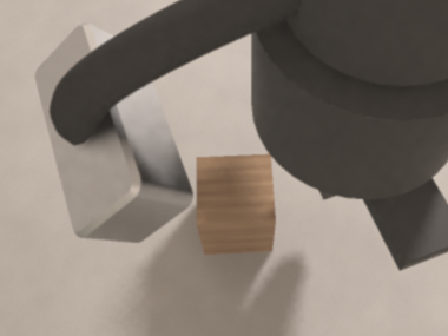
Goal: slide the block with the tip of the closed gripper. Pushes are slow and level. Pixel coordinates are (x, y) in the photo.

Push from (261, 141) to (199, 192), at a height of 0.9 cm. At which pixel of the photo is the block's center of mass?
(236, 206)

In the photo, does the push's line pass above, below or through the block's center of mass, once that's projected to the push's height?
Above it

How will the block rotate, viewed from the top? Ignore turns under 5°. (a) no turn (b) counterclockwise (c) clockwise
b
